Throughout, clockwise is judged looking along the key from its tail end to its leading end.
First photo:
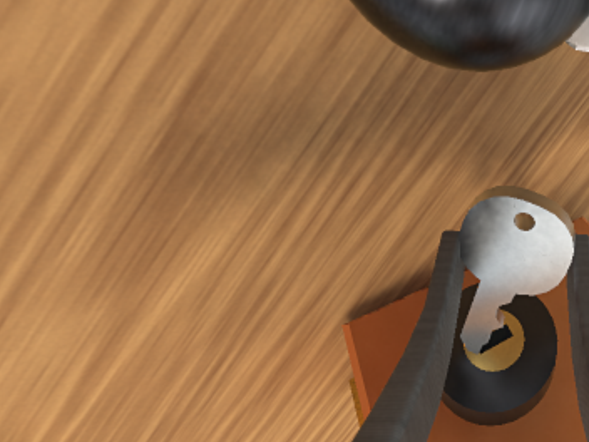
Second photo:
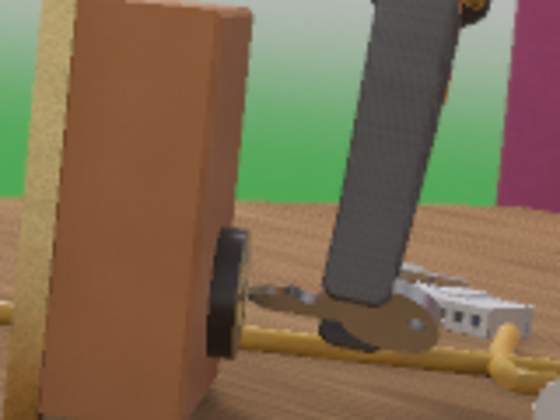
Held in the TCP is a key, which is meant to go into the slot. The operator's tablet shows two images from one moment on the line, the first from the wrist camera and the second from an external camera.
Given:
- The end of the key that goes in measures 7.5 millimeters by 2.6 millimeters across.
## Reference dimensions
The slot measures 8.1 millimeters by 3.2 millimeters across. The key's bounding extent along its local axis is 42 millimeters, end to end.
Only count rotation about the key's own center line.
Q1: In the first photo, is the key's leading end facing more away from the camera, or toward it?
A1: Away
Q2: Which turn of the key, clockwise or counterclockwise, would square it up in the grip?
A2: Counterclockwise
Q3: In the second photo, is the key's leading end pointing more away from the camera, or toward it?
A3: Away
